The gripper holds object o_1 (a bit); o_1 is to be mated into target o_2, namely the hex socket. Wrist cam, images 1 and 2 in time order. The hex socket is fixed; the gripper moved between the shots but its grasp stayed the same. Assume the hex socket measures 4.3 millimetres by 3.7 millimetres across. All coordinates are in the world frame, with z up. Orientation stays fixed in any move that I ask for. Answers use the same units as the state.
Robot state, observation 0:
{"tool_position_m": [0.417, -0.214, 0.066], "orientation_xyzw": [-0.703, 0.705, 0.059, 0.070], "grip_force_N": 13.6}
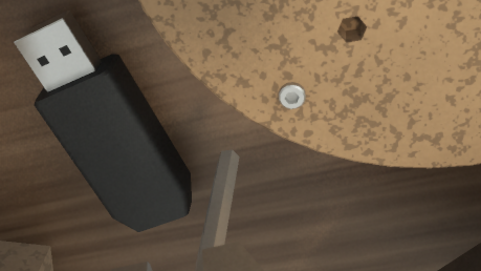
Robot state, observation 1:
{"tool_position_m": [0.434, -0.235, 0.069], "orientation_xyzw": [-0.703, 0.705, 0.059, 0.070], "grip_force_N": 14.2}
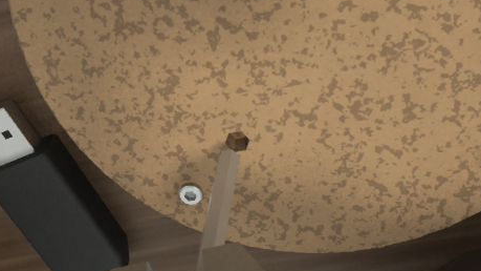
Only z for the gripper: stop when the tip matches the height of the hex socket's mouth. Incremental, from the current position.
[0.000, 0.000, -0.005]

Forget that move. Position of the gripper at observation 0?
[0.417, -0.214, 0.066]
